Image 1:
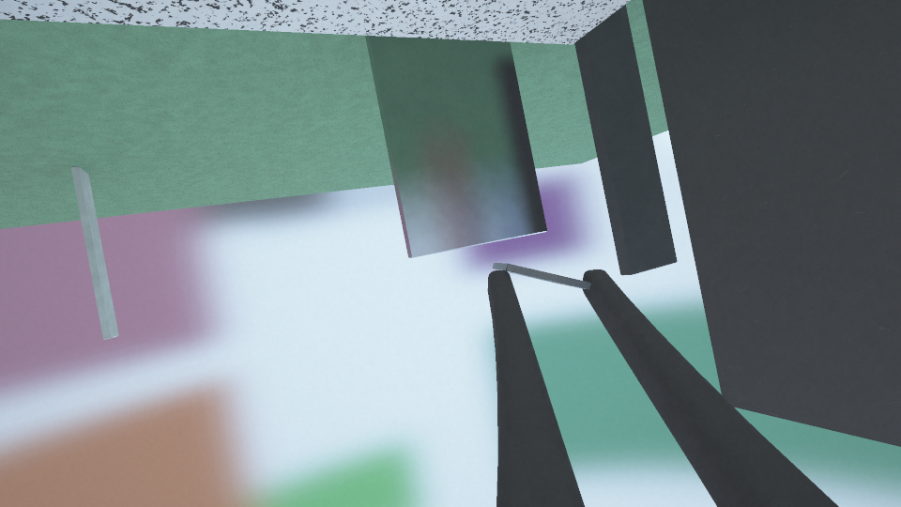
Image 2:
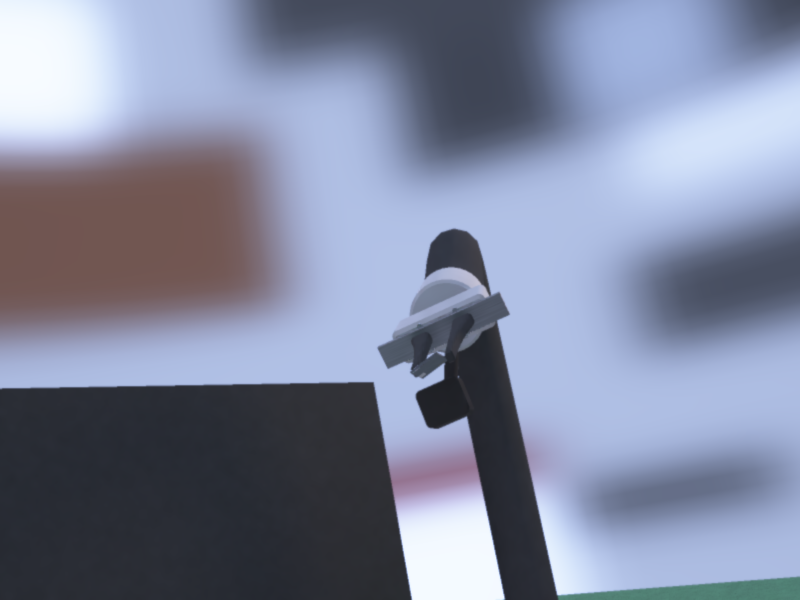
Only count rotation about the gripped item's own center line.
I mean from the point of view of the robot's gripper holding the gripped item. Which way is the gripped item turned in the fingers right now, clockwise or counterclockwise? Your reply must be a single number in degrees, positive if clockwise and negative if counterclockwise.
13
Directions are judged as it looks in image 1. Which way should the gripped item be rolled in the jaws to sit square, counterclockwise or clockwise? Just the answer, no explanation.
counterclockwise
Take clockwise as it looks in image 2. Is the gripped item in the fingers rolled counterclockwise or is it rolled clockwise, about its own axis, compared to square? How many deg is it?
13° counterclockwise
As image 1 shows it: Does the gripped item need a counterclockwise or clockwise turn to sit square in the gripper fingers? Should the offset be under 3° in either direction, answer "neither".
counterclockwise
